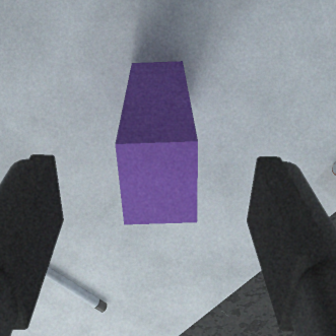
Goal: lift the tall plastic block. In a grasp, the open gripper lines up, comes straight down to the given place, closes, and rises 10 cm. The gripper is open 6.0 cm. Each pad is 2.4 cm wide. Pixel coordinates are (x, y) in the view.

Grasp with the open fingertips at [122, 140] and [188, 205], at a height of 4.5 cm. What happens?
A finger hits the tall plastic block on the way in.
